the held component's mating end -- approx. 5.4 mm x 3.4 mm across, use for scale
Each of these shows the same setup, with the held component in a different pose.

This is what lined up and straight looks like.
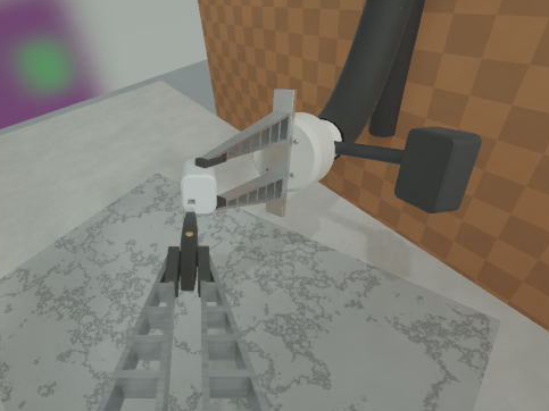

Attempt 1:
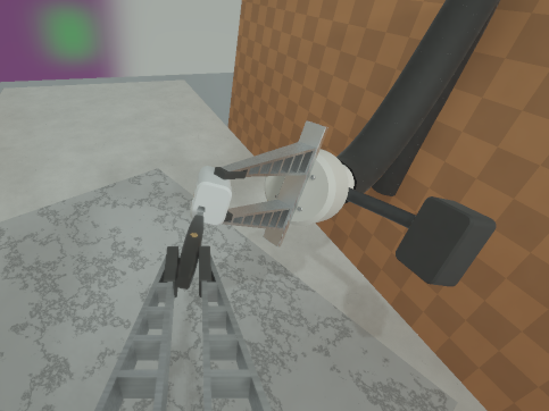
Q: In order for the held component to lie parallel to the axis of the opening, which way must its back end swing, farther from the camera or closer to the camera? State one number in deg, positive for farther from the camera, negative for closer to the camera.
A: +1
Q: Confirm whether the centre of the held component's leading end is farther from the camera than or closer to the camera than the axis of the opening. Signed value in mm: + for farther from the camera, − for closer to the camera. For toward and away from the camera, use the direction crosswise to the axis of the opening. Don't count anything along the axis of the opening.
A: +1.7
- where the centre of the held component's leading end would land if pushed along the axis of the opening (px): (200,211)

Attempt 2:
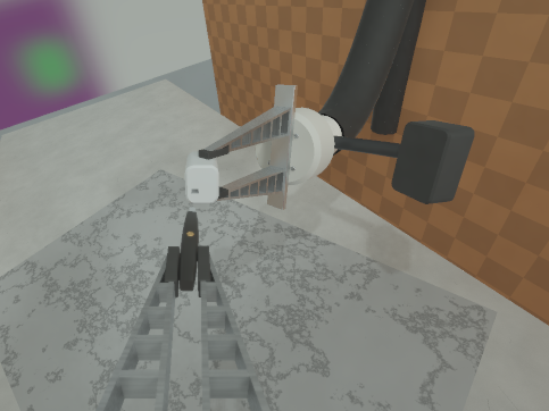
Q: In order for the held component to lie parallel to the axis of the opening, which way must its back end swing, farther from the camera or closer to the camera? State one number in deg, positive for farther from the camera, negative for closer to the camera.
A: 0
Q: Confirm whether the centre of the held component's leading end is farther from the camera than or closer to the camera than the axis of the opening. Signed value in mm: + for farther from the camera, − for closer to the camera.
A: +3.0
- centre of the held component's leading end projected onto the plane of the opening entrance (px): (193,194)

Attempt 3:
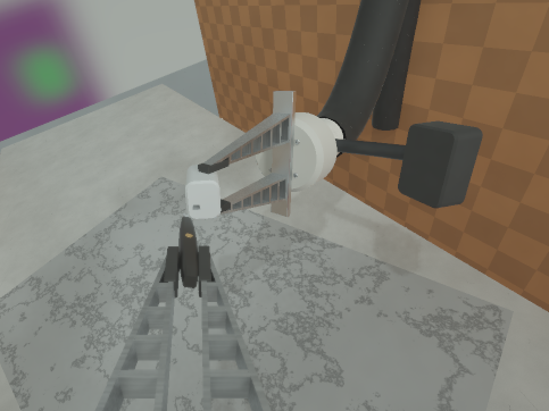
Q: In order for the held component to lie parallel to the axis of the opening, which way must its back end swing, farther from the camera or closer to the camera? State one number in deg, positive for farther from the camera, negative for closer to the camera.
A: +5
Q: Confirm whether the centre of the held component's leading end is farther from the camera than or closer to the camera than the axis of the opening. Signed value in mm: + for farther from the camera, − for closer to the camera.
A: -0.6
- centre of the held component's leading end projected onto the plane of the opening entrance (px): (186,206)

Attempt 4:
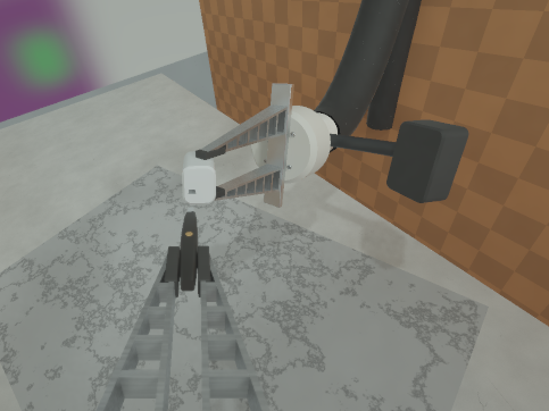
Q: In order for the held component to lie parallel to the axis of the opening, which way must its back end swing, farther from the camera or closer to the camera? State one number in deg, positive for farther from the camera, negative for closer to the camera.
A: +1
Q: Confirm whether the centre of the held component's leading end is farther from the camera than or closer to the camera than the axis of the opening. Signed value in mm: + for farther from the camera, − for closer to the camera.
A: +1.8
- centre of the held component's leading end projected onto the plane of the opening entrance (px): (191,193)

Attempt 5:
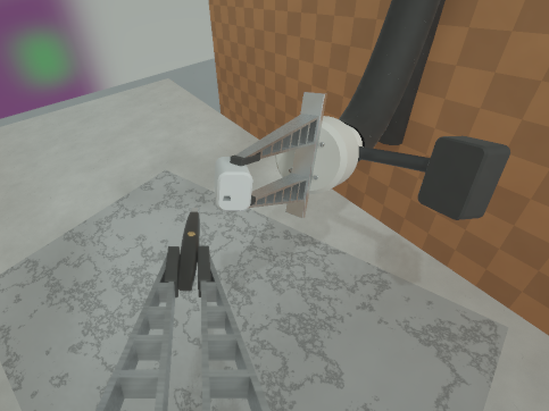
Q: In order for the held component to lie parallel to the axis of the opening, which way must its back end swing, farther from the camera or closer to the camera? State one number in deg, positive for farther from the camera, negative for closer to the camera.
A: 0
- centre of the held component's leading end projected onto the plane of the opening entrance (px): (195,199)

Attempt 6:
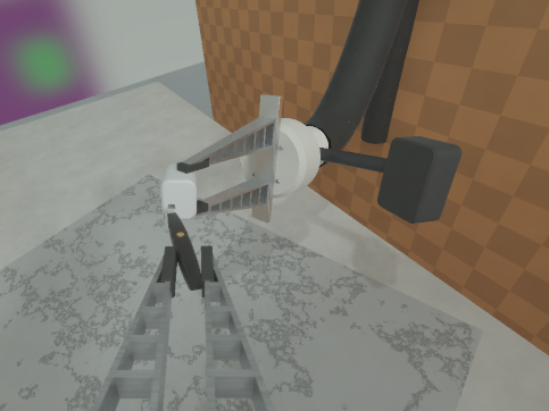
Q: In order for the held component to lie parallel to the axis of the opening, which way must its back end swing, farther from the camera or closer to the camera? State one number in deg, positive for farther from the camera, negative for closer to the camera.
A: +3
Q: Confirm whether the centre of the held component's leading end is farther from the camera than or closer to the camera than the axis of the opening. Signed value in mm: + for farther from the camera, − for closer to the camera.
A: -1.9
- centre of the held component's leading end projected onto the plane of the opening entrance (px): (170,204)

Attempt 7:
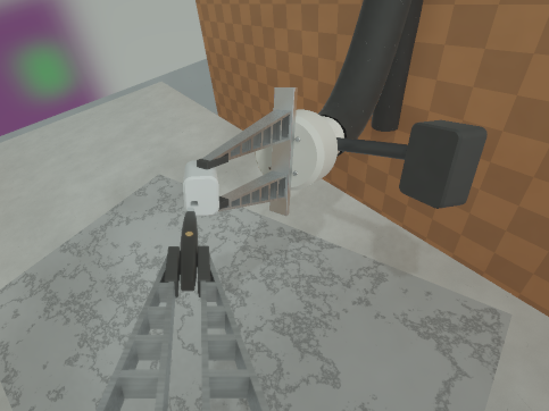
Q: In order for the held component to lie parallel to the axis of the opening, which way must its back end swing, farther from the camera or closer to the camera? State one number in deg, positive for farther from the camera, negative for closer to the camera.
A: 0
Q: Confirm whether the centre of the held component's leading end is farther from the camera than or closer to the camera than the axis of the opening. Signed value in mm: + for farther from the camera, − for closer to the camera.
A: -1.0
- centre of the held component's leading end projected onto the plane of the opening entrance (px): (191,202)
